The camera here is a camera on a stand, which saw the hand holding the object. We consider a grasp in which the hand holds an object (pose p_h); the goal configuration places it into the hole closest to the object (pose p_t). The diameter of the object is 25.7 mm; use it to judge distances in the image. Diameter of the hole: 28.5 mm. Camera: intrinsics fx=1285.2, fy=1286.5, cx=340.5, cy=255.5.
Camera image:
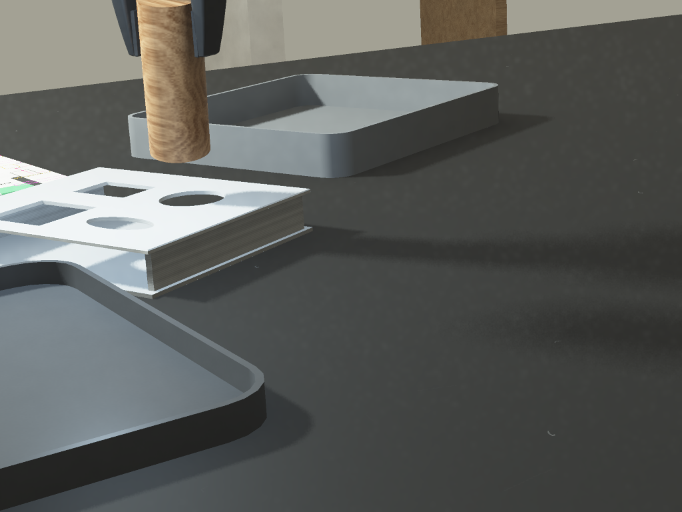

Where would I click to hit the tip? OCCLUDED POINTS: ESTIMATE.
(180, 150)
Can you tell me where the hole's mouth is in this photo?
(191, 198)
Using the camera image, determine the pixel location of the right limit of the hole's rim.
(225, 195)
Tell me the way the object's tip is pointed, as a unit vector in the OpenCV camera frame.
[0.01, 0.87, 0.49]
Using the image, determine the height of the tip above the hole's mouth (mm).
21 mm
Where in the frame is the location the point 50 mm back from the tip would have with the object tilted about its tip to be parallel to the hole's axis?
(169, 31)
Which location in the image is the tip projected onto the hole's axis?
(187, 150)
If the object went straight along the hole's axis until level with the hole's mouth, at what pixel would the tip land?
(184, 197)
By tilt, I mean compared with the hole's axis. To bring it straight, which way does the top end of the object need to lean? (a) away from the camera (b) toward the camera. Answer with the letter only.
a
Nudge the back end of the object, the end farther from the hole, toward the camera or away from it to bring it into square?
Away from it
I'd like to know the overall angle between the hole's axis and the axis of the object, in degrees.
13°
